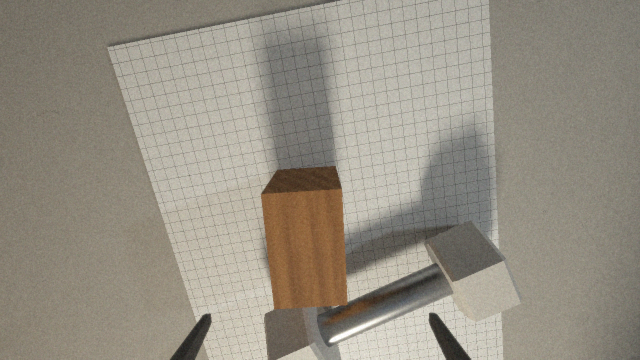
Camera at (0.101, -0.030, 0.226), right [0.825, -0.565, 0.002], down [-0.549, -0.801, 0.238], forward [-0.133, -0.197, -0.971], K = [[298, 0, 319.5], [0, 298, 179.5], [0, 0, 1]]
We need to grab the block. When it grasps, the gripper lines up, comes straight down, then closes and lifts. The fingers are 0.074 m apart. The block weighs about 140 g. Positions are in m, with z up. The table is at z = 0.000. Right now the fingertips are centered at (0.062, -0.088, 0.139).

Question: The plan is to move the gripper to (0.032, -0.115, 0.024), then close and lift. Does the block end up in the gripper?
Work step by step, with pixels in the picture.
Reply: Open fingertips: (258, 257) and (357, 256)
Their height above the table: 0.024 m
Way in: clear.
The fingers overlap it by 0.043 m from their tips.
Width at the pads: 0.045 m
Once gripped, the pads press on it head-on.
Weight: about 140 g
Center of mass: (308, 229), 0.026 m horizontally from the middle of where it's gripped
The pads can hold that.
Answer: Yes

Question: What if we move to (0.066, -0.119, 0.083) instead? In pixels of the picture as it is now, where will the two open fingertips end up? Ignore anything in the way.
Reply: (291, 284) and (428, 283)

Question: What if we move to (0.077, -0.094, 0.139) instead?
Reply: (256, 308) and (476, 308)

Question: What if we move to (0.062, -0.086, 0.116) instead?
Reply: (228, 275) and (406, 274)

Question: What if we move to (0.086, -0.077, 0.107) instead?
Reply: (265, 221) and (438, 220)

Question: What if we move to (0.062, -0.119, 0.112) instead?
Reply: (277, 325) and (442, 325)
